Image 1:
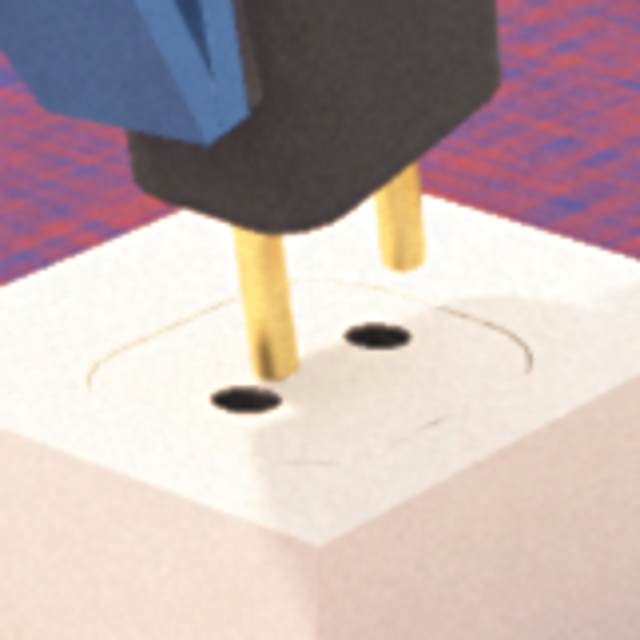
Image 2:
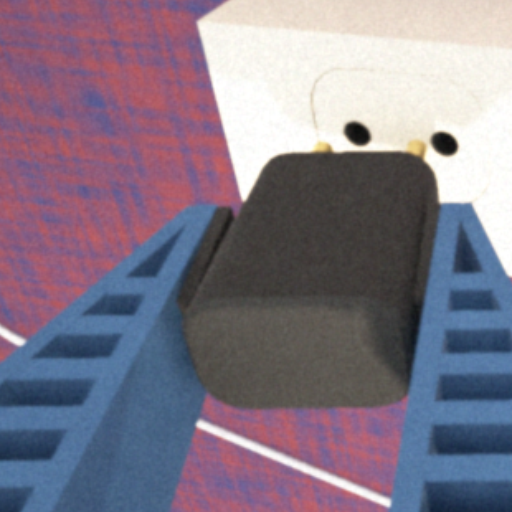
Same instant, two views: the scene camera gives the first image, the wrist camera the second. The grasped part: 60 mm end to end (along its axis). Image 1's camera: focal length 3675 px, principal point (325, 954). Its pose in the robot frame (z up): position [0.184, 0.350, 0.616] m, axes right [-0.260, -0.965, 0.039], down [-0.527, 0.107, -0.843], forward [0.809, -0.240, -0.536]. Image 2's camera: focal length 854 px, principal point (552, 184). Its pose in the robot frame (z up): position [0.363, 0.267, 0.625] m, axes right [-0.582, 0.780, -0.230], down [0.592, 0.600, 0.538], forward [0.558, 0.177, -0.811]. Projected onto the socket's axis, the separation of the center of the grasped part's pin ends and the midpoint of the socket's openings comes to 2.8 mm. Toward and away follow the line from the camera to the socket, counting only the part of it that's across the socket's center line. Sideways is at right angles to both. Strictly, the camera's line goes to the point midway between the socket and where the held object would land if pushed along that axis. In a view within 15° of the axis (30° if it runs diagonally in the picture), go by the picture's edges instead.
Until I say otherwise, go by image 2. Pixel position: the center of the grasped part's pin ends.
(370, 148)
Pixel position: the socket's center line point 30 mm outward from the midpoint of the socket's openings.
(336, 223)
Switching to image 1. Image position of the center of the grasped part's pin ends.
(341, 316)
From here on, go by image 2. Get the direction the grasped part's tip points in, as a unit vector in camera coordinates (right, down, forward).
[-0.01, -0.55, 0.84]
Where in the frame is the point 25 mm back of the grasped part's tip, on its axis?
(346, 219)
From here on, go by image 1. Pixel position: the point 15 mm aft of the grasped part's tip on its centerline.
(323, 169)
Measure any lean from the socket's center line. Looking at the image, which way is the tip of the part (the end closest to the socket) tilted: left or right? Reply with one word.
right
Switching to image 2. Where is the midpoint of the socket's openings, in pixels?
(400, 139)
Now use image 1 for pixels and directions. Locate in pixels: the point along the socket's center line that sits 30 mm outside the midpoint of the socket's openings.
(326, 33)
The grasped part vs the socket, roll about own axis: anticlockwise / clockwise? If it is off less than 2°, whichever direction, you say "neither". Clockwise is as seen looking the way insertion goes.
neither
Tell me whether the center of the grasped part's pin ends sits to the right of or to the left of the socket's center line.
right
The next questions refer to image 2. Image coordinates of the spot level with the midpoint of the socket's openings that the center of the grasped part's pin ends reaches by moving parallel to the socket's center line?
(376, 141)
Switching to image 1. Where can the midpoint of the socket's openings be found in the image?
(312, 367)
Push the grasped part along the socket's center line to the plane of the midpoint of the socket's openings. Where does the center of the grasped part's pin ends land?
(340, 345)
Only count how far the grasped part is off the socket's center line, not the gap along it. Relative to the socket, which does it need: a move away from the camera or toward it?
toward
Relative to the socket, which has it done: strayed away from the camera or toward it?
away
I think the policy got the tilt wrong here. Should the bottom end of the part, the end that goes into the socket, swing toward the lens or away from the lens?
toward
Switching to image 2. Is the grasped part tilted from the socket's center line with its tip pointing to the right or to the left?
left
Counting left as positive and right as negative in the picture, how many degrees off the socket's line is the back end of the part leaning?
-11°
